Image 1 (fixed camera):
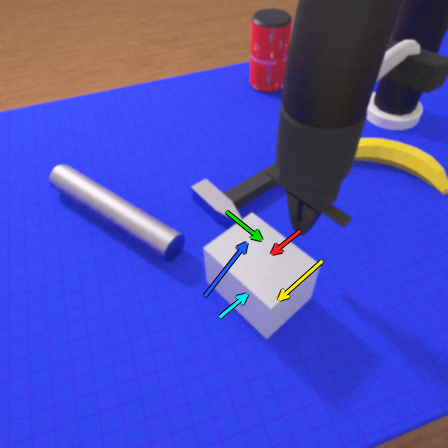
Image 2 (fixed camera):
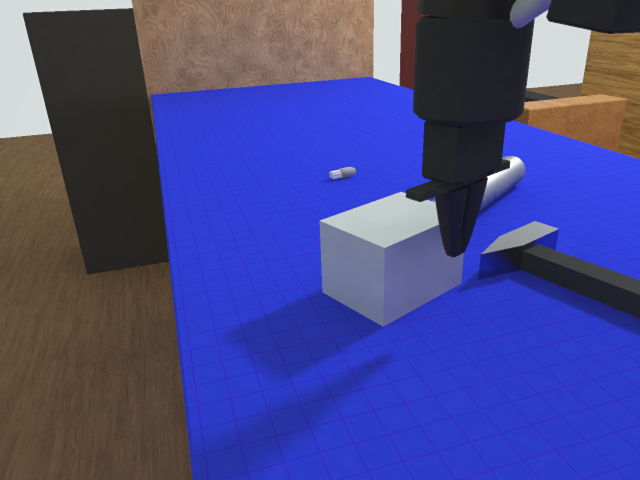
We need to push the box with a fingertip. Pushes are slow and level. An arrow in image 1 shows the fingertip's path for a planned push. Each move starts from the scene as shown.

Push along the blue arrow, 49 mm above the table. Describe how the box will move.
It slides, and turns clockwise by about 35° (seen from above).

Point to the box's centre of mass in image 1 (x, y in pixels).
[259, 273]

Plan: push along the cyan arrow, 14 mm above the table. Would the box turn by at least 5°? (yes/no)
no

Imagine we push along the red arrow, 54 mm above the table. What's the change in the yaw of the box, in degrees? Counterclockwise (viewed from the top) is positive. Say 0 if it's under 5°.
0
